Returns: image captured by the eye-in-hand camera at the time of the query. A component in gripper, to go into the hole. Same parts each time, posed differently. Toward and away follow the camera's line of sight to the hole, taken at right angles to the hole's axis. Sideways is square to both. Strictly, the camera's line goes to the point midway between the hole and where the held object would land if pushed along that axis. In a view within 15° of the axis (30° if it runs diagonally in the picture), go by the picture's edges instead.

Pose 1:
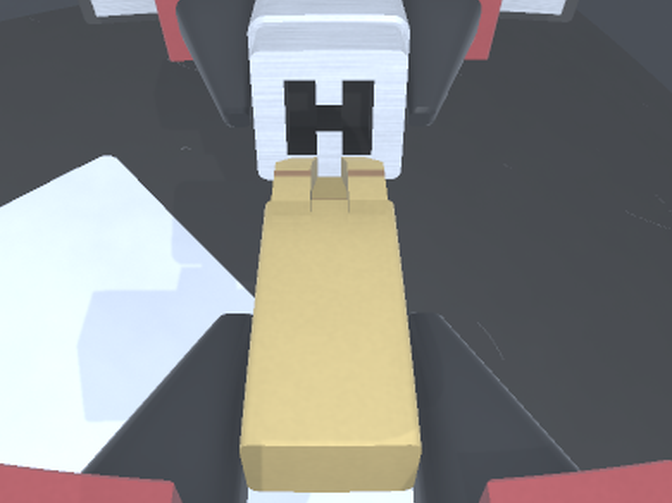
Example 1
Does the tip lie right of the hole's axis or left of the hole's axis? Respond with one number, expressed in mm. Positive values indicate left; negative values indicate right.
0.0
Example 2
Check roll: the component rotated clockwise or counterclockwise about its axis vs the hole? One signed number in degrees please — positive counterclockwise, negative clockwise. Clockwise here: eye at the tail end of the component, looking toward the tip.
0.0
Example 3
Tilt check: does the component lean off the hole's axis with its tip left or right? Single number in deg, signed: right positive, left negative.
0.0
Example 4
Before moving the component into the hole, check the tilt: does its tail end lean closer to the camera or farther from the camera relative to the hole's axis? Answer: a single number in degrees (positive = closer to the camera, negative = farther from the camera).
0.0
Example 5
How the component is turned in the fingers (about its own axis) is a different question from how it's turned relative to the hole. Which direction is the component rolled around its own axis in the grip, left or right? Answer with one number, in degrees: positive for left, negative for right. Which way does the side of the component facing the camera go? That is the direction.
0.0
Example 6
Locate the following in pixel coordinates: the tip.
(329, 185)

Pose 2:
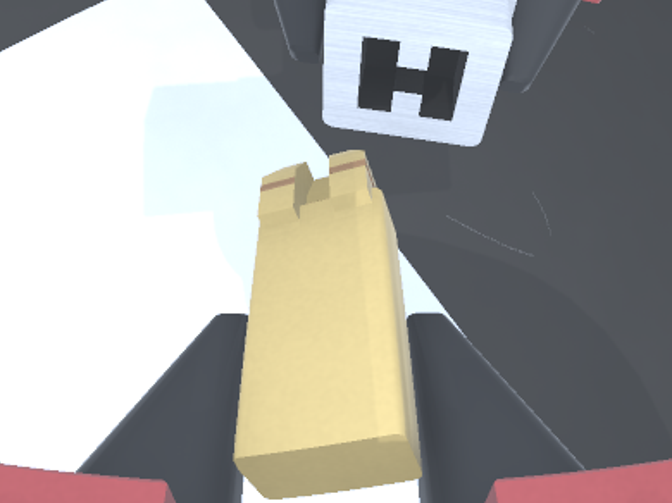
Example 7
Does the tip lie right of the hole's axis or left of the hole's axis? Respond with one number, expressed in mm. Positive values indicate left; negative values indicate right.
9.2
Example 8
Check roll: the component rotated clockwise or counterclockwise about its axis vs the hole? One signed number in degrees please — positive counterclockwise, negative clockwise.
20.0
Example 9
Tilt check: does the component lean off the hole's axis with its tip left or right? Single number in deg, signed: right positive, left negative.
-7.9
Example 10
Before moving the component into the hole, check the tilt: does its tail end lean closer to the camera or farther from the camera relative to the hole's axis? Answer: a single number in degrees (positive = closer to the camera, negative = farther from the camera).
18.4
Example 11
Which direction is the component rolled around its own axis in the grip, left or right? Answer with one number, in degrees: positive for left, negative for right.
17.2
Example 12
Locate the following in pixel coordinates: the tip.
(328, 185)

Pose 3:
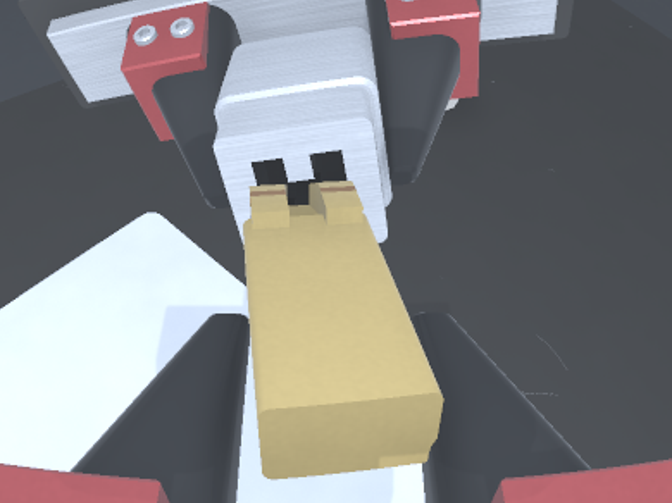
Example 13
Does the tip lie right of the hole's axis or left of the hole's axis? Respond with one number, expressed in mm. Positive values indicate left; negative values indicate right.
0.7
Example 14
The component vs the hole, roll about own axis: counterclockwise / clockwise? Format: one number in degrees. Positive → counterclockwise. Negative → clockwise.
-10.6
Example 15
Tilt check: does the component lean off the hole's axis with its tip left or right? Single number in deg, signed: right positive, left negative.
-7.8
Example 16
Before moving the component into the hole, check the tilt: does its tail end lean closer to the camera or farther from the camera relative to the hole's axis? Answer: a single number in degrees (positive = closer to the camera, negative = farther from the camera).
11.2
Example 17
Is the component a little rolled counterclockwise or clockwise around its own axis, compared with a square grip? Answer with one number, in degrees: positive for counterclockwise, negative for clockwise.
-0.8
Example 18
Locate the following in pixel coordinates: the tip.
(298, 215)

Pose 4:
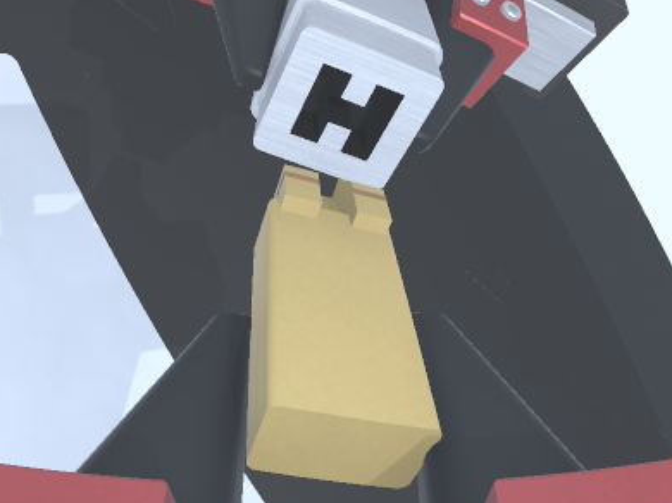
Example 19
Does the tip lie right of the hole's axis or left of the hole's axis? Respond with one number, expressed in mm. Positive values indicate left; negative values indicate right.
4.6
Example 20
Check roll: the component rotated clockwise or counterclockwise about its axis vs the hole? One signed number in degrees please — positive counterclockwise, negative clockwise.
5.3
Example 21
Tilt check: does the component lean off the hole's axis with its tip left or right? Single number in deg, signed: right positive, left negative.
-4.1
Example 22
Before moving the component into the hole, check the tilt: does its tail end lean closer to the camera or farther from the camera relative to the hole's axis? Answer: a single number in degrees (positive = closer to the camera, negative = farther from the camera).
8.6
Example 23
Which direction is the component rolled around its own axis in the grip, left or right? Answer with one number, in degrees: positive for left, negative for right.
-18.3
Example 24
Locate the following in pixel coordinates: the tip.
(317, 204)

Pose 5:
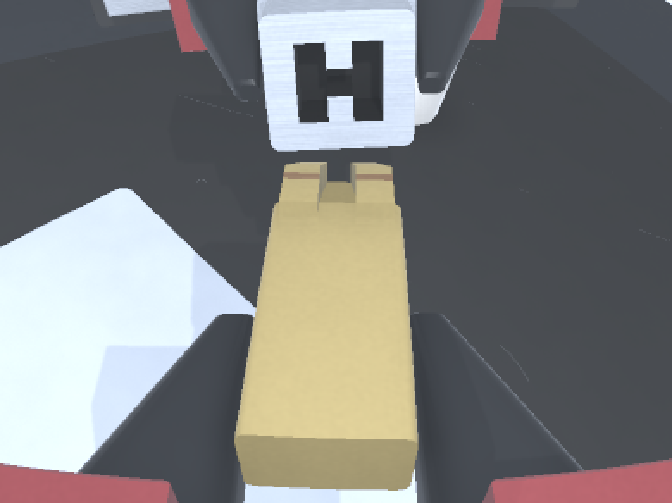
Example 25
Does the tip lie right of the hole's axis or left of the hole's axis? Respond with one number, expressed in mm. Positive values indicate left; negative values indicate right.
0.6
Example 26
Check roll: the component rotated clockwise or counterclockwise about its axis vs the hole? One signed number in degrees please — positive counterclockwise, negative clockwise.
-2.4
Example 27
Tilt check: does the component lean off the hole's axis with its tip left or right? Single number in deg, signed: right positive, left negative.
2.2
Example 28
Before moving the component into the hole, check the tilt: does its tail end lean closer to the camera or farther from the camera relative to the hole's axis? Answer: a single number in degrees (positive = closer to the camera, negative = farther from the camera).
-1.9
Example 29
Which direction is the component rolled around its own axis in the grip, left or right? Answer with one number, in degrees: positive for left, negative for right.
0.0
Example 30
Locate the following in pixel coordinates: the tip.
(339, 191)

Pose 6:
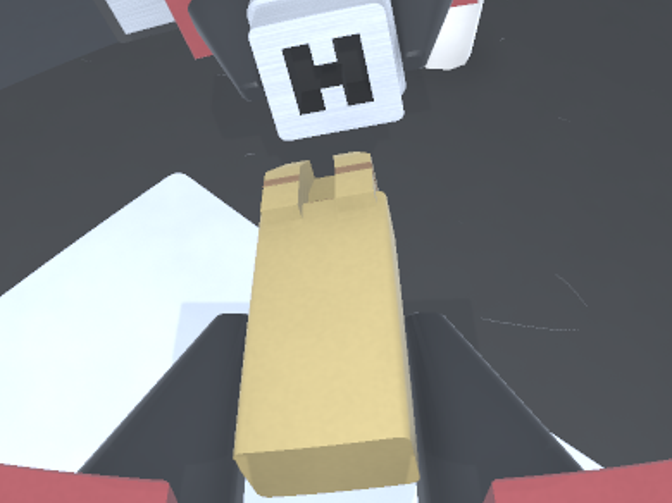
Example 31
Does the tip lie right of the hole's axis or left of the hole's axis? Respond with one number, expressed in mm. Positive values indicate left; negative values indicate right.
0.0
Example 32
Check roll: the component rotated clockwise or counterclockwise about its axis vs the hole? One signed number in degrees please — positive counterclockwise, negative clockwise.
0.0
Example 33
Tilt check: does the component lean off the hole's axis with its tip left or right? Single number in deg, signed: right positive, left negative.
0.1
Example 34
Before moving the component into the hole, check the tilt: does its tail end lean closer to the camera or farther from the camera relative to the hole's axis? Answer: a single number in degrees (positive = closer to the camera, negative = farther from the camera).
0.0
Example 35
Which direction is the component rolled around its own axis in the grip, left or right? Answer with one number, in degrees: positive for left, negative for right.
12.2
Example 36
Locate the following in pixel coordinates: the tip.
(328, 185)

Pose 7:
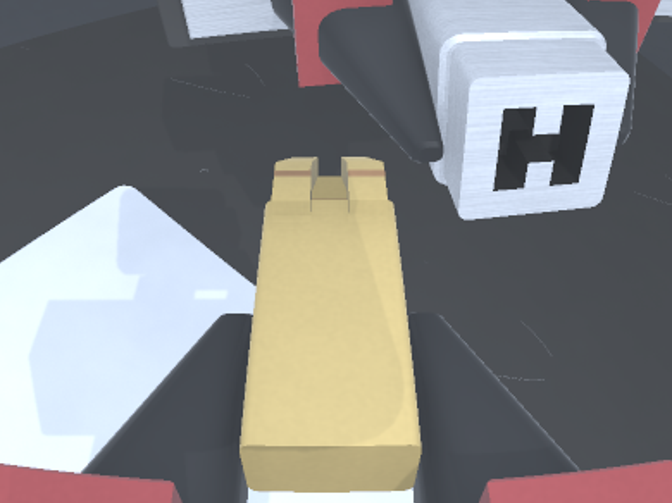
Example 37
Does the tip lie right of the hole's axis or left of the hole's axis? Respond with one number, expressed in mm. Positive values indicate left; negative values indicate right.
31.4
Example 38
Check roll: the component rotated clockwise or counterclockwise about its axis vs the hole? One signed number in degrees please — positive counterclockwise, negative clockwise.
-2.4
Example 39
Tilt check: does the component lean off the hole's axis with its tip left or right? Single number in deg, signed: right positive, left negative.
4.9
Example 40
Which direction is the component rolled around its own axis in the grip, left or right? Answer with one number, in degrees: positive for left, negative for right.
0.0
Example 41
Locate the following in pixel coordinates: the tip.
(329, 185)

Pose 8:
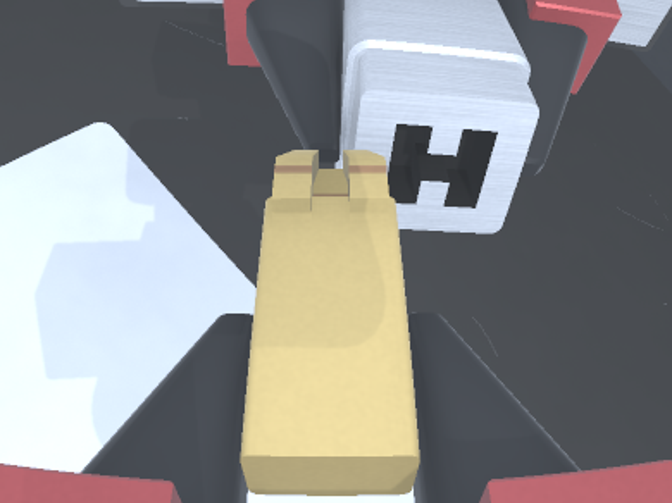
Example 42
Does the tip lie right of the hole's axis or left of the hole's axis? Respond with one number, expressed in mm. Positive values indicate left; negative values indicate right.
15.6
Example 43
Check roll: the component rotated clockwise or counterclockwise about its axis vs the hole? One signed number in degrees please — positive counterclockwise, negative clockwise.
4.6
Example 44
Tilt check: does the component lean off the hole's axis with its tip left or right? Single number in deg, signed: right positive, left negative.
0.0
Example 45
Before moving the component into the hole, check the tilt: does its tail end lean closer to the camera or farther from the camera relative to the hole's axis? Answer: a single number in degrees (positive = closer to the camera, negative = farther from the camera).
0.0
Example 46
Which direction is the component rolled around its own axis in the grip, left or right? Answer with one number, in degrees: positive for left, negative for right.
0.0
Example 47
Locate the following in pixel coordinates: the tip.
(330, 178)
